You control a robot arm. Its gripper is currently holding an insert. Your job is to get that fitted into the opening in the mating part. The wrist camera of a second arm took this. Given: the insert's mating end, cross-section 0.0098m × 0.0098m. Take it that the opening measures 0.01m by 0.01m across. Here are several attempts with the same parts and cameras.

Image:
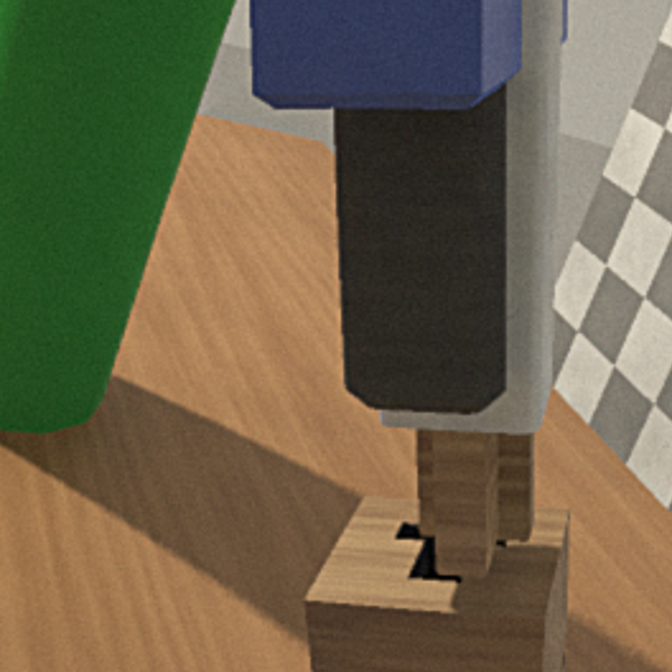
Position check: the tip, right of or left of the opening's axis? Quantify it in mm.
2.2 mm right
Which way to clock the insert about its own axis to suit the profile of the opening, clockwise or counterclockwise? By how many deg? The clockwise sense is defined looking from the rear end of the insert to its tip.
1° clockwise
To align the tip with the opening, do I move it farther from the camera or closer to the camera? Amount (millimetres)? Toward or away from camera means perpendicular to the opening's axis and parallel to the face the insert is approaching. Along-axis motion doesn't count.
4.2 mm farther
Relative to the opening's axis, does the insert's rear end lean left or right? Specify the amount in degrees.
0°
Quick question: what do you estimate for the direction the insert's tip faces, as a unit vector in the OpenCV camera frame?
[-0.01, 0.92, 0.39]

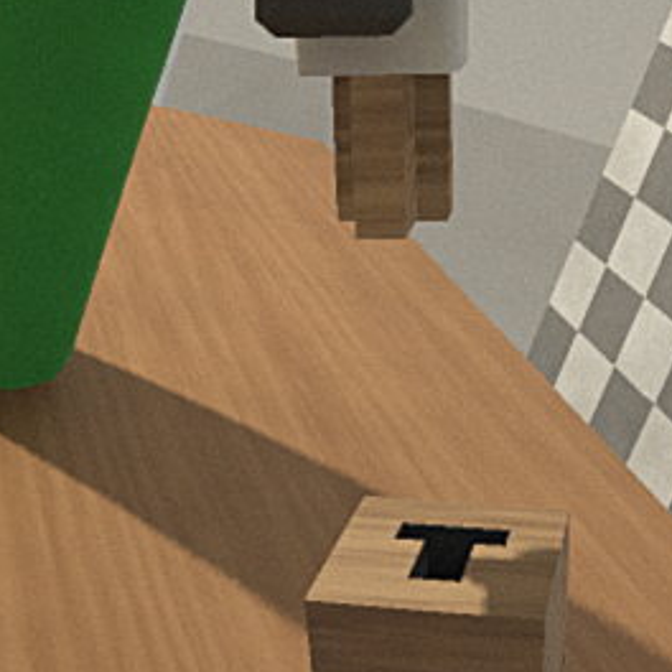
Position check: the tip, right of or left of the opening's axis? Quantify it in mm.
4.0 mm left
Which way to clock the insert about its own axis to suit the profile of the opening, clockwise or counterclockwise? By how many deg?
5° clockwise
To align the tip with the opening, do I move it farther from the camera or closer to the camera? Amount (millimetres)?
4.1 mm closer
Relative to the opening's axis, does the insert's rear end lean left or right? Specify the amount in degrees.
0°
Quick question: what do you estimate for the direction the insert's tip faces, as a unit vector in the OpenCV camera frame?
[0.00, 0.92, 0.39]

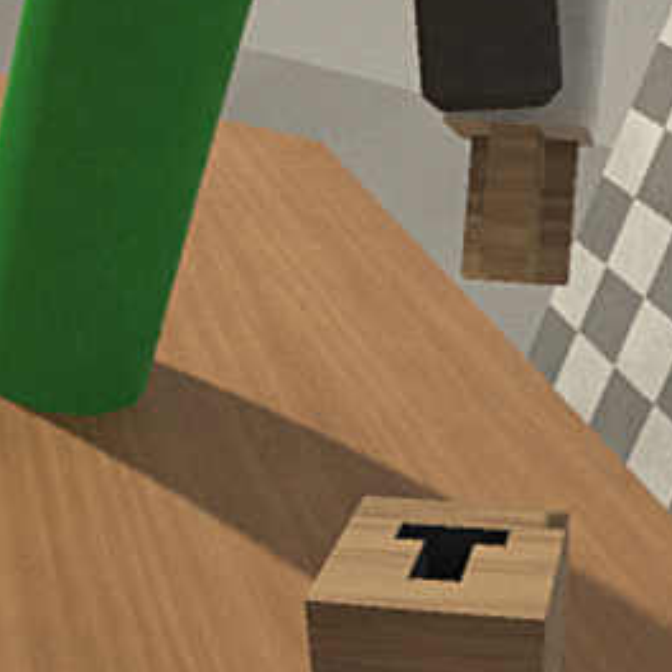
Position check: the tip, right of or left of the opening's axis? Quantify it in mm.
6.0 mm right
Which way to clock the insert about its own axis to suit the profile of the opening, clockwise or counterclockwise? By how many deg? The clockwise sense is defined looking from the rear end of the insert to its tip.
0°
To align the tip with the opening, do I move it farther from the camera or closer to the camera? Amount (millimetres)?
9.1 mm closer
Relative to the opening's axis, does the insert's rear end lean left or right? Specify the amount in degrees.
5° right
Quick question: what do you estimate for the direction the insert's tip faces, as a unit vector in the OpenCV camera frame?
[-0.08, 0.99, 0.09]

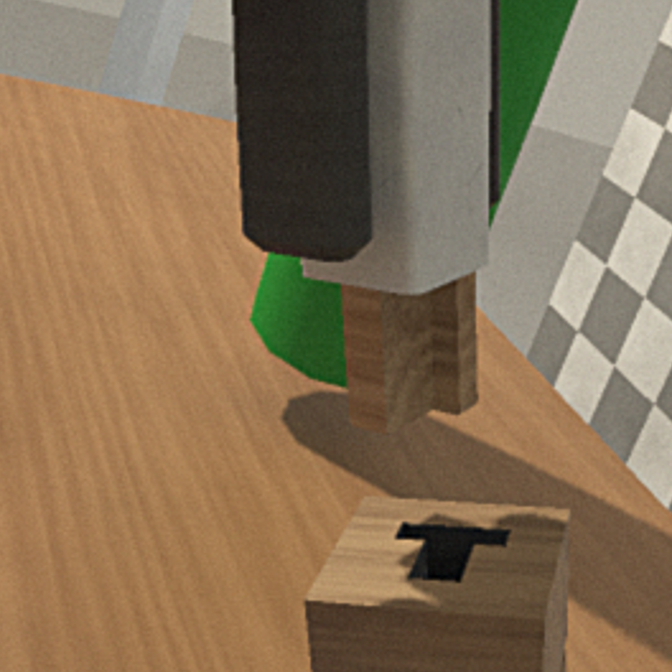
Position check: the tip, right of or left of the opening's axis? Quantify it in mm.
3.4 mm left
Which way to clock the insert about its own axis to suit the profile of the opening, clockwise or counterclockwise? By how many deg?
24° counterclockwise
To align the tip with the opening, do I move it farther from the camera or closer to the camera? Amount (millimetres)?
5.3 mm closer
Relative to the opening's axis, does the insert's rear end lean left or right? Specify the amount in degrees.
1° left
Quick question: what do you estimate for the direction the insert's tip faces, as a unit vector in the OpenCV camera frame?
[0.00, 0.92, 0.40]

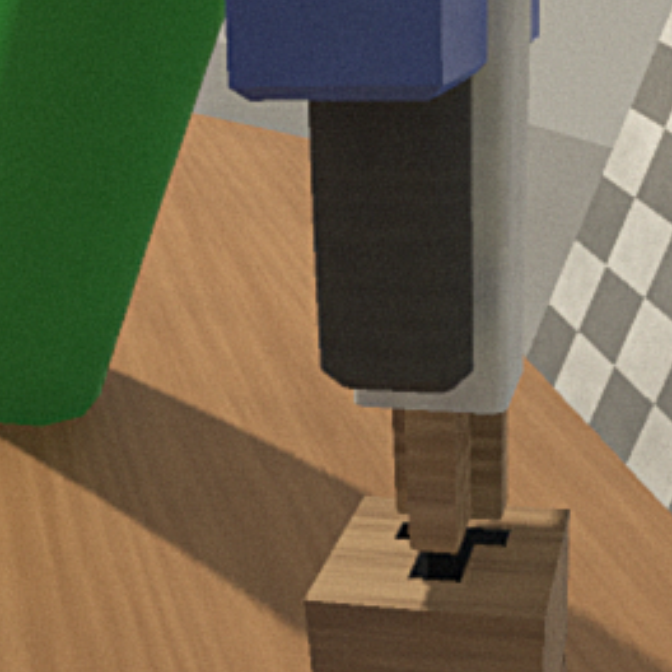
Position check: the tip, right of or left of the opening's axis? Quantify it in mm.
0.0 mm
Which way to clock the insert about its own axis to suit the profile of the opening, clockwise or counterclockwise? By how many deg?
0°
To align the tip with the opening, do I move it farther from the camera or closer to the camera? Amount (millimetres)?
0.0 mm
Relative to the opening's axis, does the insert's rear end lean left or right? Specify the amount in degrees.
0°
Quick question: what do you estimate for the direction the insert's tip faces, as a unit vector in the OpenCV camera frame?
[-0.01, 0.92, 0.39]

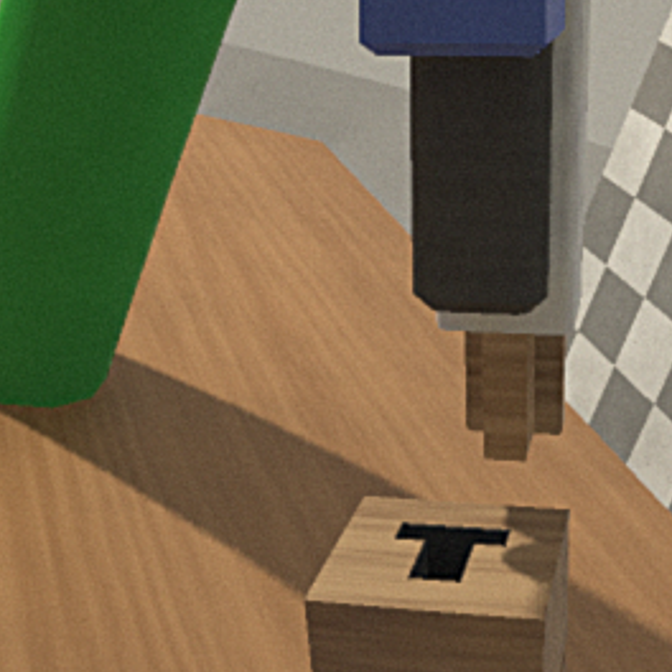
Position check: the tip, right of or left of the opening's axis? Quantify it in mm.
6.4 mm right
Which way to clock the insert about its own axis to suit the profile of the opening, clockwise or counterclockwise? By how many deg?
1° clockwise
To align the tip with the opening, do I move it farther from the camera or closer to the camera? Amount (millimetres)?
15.2 mm closer
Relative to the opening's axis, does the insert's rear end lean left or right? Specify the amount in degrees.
0°
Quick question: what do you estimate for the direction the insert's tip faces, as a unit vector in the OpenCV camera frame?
[-0.01, 0.91, 0.41]
